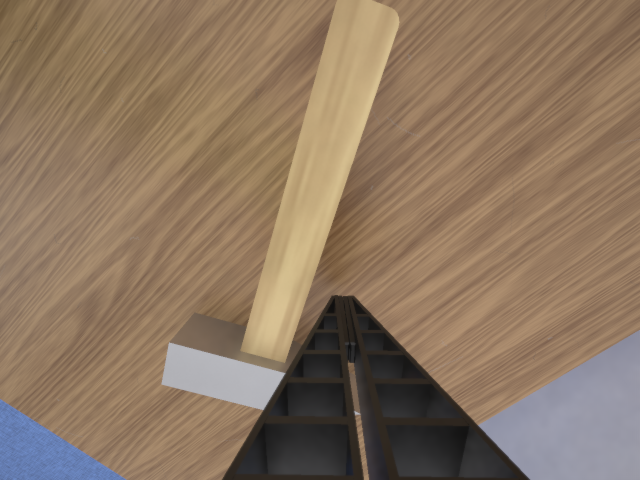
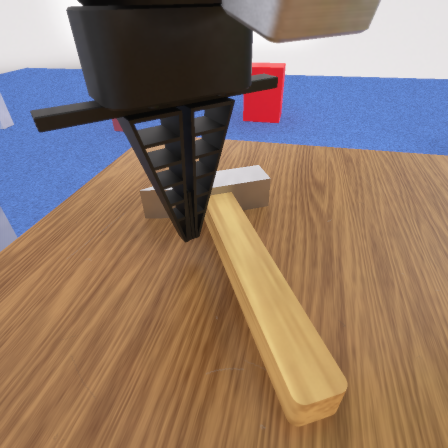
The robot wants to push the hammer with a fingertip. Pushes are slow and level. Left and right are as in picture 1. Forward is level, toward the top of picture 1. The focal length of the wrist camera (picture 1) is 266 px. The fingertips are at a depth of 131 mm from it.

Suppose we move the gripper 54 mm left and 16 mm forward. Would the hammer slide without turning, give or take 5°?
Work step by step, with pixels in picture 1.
The push goes from (342, 303) to (229, 272).
In picture 1, it goes mostly left.
The center of mass is at (257, 353).
The push's line passes above the center of mass.
Pushing left, above the center of mass, turns it counterclockwise.
Answer: No

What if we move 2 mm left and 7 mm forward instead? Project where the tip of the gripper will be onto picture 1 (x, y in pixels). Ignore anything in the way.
(338, 290)
